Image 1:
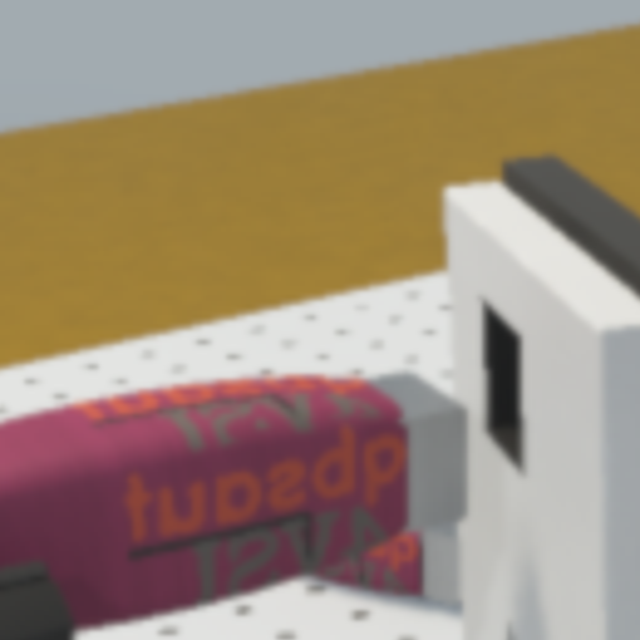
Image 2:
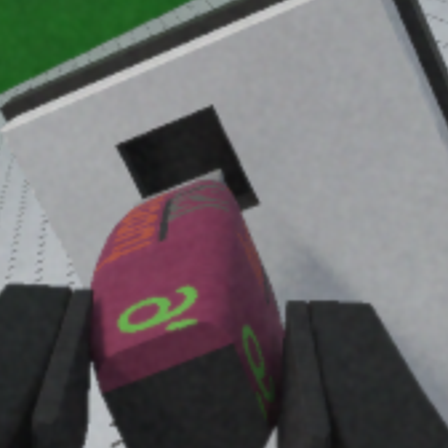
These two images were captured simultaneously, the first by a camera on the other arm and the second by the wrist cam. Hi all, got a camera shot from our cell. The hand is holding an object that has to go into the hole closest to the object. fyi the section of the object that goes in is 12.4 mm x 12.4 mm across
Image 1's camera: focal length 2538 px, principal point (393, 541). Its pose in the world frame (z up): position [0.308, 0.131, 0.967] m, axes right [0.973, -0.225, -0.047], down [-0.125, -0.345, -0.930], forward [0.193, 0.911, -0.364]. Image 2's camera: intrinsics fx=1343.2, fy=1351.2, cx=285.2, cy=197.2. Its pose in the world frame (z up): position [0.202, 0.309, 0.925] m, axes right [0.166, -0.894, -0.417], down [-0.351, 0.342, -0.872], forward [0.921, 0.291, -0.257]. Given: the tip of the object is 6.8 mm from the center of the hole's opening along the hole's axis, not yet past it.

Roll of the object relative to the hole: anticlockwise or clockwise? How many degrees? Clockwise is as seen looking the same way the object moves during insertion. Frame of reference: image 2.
Clockwise, 3°
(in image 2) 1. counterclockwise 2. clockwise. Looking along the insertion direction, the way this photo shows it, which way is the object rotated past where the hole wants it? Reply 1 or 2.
2
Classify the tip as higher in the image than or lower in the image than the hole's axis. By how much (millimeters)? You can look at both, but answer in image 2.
Lower, 4.8 mm
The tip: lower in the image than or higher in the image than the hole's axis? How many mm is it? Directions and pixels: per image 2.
Lower, 4.8 mm
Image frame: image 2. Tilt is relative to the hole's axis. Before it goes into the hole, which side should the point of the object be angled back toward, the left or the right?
It should be angled back toward the right.
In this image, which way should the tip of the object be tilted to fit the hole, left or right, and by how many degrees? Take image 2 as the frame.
Right, 12 degrees
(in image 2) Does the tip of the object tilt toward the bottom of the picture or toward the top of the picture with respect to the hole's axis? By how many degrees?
Down, 6°
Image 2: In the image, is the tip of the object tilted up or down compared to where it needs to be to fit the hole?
down
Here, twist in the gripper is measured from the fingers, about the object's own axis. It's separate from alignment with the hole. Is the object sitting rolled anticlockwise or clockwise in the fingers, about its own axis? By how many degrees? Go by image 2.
Anticlockwise, 26°
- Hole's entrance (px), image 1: (502, 385)
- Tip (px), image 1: (441, 443)
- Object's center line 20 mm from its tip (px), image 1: (265, 479)
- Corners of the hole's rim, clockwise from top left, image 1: (483, 303), (518, 339), (522, 470), (487, 428)
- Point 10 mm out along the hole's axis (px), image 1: (409, 396)
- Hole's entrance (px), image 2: (187, 174)
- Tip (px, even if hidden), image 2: (194, 226)
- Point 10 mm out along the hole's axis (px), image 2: (169, 200)
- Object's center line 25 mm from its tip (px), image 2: (191, 285)
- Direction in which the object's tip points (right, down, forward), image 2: [-0.05, -0.25, 0.97]
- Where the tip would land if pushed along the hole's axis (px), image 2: (206, 208)
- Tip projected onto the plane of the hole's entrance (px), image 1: (504, 435)
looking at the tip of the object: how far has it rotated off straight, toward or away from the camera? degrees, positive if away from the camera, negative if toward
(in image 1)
+13°
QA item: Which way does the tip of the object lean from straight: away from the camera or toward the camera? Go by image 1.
The tip leans 13° away from the camera.
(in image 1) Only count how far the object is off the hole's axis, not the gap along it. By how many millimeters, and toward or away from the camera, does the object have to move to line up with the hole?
1.5 mm toward the camera.
